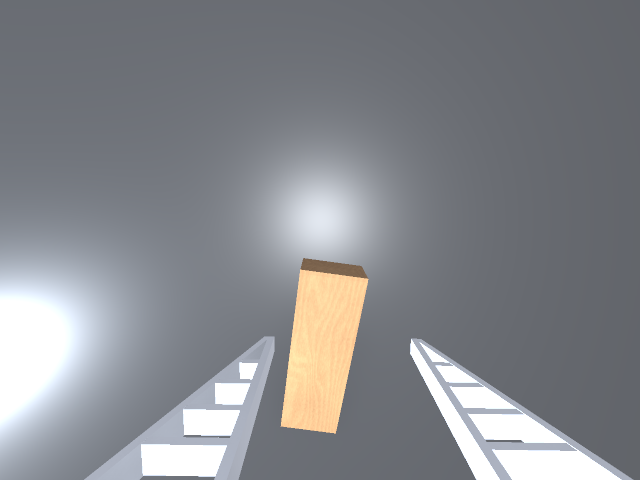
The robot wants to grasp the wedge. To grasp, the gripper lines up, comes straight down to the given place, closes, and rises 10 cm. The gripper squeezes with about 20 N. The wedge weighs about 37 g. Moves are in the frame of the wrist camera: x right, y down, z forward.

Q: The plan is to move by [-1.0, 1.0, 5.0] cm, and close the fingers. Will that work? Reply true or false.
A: true

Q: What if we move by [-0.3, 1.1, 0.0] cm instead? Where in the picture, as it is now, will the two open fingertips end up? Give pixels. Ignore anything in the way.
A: [267, 368] and [403, 370]

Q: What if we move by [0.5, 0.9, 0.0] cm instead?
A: [286, 364] and [422, 366]
